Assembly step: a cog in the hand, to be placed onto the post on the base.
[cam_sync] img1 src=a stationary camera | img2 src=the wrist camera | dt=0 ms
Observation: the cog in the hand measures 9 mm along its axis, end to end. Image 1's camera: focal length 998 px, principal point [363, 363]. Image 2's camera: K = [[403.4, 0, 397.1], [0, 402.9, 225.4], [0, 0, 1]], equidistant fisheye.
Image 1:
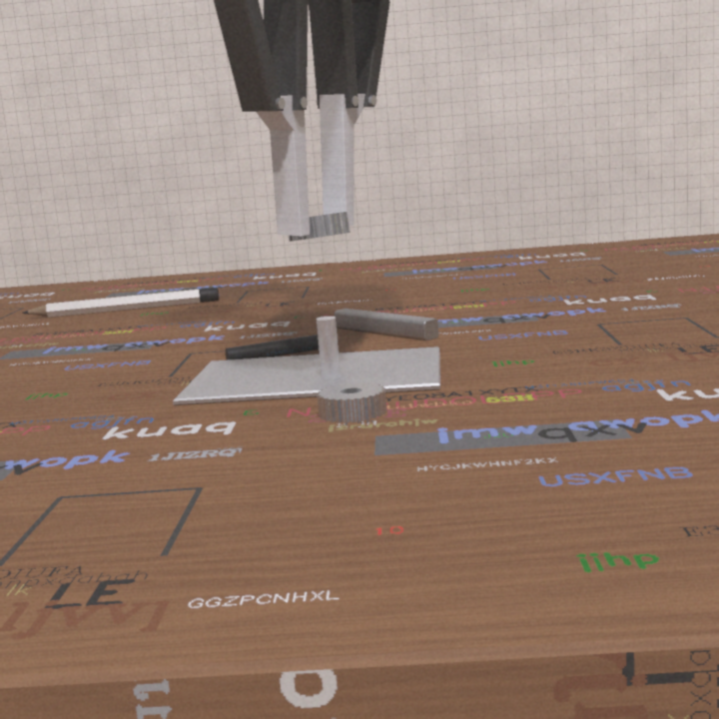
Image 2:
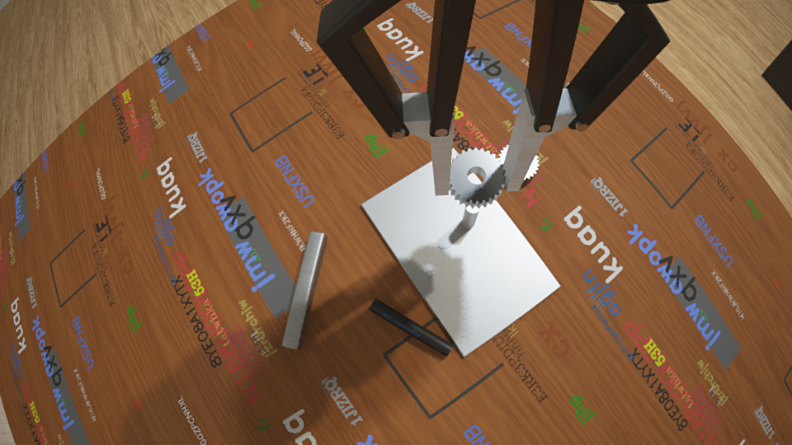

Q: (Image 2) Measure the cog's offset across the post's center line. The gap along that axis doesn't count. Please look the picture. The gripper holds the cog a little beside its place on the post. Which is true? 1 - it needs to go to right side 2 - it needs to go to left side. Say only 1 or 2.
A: 1
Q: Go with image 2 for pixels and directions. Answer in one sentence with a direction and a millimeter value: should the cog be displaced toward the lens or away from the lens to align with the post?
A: It should be displaced 2.4 mm away from the lens.
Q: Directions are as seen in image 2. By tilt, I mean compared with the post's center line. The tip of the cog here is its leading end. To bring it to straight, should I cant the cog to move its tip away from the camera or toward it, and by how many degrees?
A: Tip toward the camera, 6°
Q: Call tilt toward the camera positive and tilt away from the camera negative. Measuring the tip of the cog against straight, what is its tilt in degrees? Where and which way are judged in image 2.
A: -6°
